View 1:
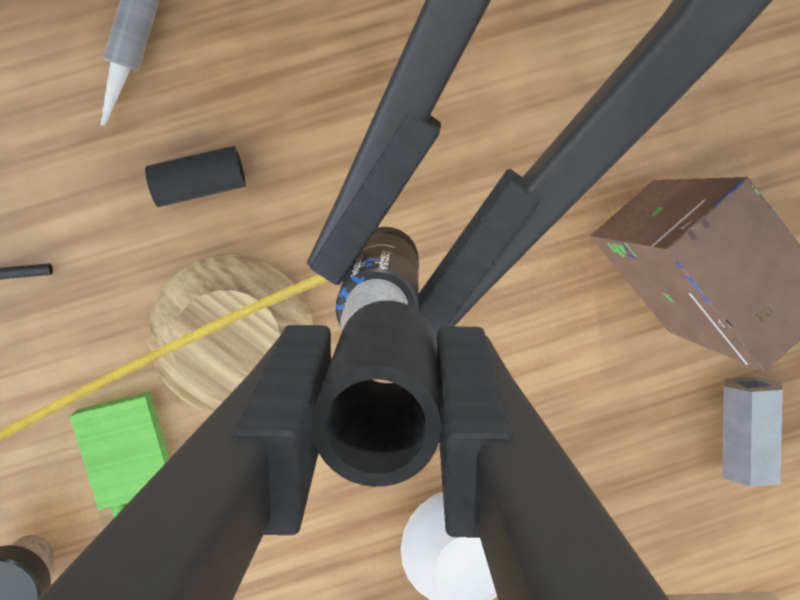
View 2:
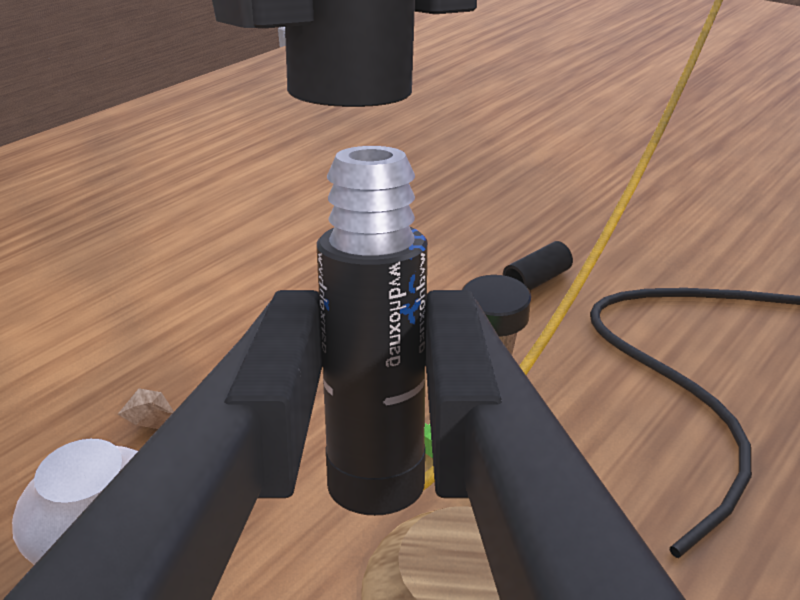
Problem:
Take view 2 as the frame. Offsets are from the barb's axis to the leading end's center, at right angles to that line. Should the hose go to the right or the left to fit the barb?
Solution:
It should go to the right.
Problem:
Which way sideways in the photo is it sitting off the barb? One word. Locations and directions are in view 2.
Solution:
left
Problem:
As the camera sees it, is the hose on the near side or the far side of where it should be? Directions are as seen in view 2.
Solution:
the near side
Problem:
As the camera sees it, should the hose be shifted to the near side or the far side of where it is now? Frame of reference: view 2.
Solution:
the far side
